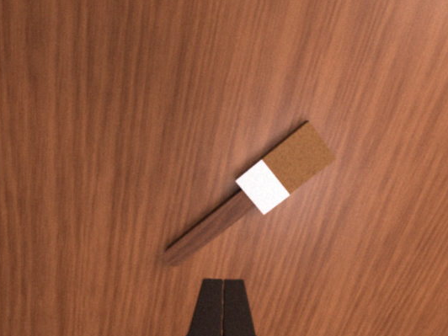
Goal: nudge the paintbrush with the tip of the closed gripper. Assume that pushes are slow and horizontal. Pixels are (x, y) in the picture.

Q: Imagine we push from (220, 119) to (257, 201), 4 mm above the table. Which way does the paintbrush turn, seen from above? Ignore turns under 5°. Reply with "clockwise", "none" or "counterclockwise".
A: clockwise
